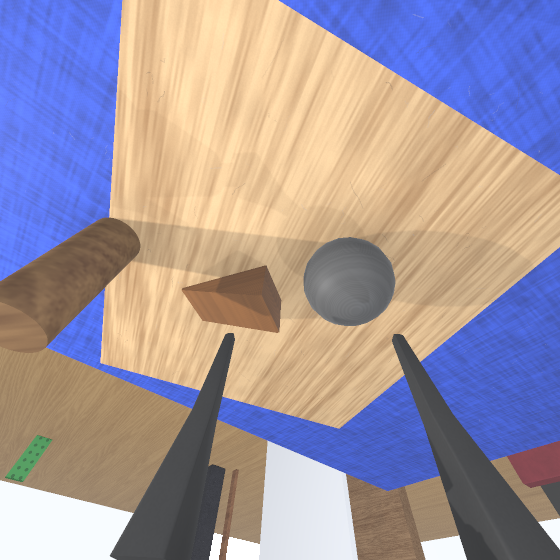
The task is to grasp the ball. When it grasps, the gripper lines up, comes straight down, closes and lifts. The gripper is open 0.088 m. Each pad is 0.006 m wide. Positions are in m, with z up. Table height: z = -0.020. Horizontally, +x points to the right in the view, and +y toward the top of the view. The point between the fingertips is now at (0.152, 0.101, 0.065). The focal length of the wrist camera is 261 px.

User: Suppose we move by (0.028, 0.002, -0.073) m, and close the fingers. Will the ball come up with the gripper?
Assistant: Yes

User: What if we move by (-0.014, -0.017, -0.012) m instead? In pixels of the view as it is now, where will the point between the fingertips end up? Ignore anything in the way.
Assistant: (286, 340)

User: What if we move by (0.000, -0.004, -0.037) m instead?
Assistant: (308, 300)

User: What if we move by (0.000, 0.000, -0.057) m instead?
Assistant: (307, 278)

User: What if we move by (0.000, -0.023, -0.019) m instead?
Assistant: (308, 338)

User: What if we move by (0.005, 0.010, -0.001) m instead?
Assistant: (322, 322)

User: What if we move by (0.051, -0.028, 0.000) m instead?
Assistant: (392, 371)

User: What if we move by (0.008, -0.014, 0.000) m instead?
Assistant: (323, 353)

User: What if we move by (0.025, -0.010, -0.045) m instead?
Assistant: (342, 300)
